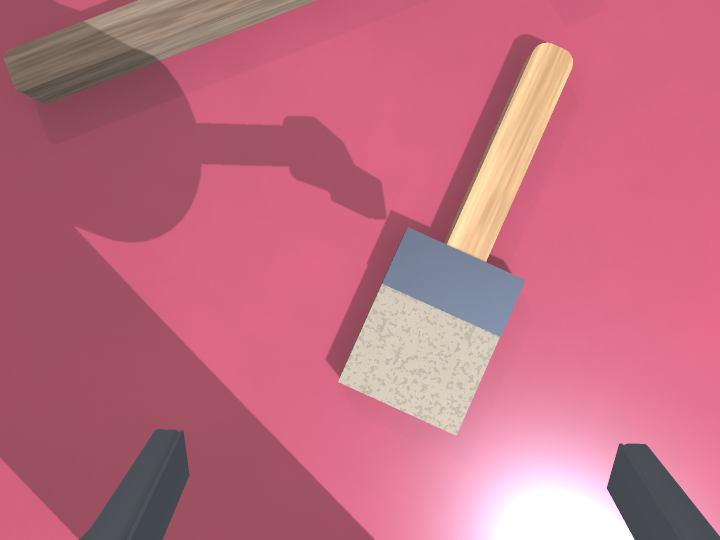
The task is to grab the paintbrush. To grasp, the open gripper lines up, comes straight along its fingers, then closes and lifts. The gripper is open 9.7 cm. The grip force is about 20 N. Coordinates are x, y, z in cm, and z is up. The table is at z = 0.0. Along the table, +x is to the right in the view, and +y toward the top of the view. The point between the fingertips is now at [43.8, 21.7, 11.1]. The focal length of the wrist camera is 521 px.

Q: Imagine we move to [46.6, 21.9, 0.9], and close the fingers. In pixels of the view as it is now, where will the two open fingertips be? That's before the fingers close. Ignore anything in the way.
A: [335, 371] and [563, 378]

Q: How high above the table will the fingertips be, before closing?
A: 0.9 cm

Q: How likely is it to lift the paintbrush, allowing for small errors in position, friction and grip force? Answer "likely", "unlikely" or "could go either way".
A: could go either way
